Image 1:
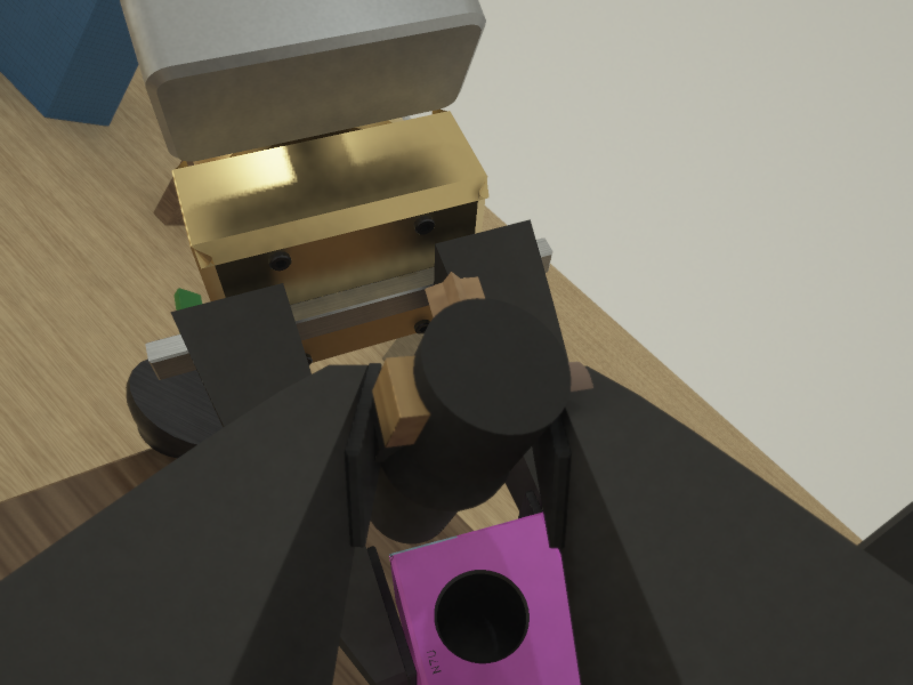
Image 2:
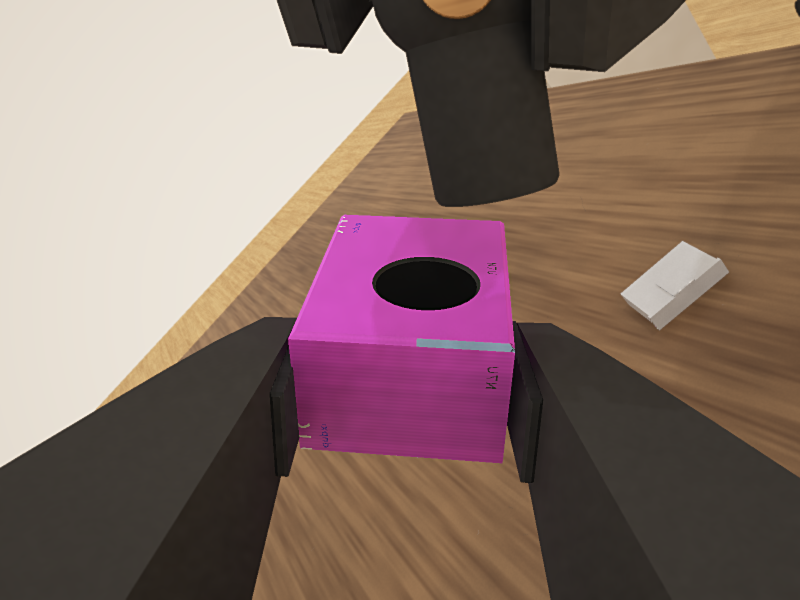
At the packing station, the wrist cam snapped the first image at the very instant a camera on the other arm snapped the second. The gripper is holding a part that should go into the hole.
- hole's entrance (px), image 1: [481, 614]
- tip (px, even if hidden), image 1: [407, 501]
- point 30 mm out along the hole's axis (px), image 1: [487, 529]
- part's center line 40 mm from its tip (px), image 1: [487, 379]
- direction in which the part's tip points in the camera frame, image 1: [-0.29, 0.54, 0.79]
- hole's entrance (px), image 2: [426, 281]
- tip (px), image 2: [497, 191]
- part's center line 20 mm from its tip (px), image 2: [465, 13]
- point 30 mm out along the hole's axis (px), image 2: [431, 80]
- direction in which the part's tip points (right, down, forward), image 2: [0.21, 0.93, 0.28]
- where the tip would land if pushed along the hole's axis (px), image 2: [485, 334]
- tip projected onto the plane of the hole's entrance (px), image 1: [412, 559]
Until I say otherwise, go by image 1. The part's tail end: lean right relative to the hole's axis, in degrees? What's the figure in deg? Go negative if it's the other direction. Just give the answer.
+17
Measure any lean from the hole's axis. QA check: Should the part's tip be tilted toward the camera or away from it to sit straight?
The tip should be tilted 9° toward the camera.
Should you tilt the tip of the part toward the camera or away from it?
toward
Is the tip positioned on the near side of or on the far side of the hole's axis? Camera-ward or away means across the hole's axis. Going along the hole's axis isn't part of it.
far side
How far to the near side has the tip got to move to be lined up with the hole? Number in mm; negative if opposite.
+11
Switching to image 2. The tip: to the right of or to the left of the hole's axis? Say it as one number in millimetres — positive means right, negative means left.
+9
